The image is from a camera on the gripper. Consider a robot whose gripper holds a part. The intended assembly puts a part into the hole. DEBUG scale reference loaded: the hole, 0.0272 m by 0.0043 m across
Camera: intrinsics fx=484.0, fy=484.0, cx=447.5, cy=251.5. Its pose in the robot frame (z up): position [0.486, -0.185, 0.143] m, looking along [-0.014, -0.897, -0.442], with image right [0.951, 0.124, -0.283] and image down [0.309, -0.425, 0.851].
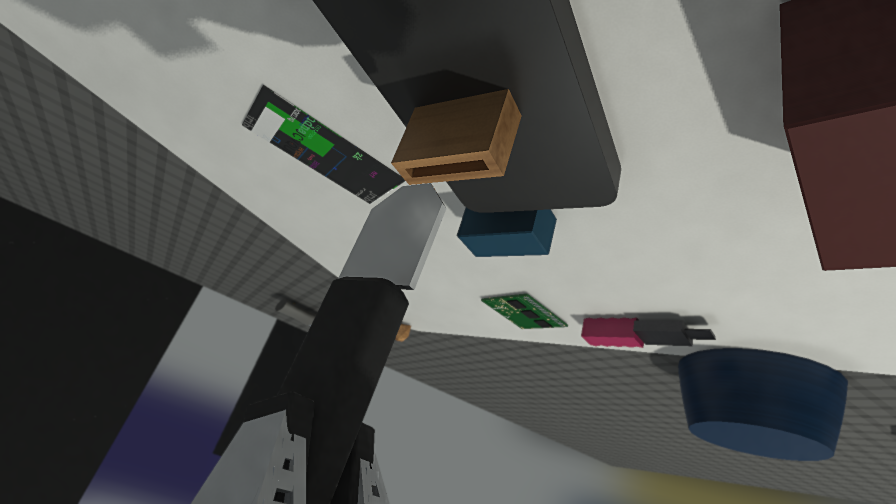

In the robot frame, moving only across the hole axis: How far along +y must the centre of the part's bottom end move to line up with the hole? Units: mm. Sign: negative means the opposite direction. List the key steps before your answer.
Move right ≈ 5.7 mm, along [0.99, -0.11, 0.00]
Move to the far side ≈ 2.0 mm, along [-0.11, -0.99, 0.00]
y: 5.7 × -0.11 + 2.0 × -0.99 = -2.6 mm
Answer: -2.6

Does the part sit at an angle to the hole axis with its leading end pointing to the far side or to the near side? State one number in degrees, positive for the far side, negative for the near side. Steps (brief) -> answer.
If it were straight, the part would be seen about 58° from end-on
It's seen about 58° from end-on
Its rear end leans 58 - 58 = 0°
Answer: 0

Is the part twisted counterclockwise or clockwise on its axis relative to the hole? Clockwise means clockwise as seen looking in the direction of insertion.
Counterclockwise

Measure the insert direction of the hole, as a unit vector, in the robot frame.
[0.00, 0.00, -1.00]

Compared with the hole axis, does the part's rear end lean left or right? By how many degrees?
Left, 2°

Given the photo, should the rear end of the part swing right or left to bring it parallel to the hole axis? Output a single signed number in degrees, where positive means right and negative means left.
+2

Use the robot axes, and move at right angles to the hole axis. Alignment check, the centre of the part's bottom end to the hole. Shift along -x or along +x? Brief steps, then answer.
Move right ≈ 5.7 mm, along [0.99, -0.11, 0.00]
Move to the far side ≈ 2.0 mm, along [-0.11, -0.99, 0.00]
x: 5.7 × 0.99 + 2.0 × -0.11 = 5.4 mm
Answer: +x

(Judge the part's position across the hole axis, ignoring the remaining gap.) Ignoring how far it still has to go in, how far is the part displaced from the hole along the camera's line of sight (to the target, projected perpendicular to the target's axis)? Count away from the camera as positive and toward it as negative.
-2.0 mm

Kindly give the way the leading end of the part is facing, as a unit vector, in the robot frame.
[0.03, -0.01, -1.00]
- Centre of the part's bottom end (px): (417, 185)
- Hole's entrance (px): (445, 169)
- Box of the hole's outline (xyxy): [404, 159, 489, 177]
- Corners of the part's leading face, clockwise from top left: (402, 186), (430, 183), (432, 185), (404, 188)
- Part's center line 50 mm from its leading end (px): (343, 352)
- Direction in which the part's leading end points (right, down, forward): [0.31, -0.84, 0.45]
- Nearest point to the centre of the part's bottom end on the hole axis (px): (435, 196)
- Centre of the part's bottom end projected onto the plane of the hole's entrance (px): (428, 158)
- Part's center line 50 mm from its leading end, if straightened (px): (350, 355)
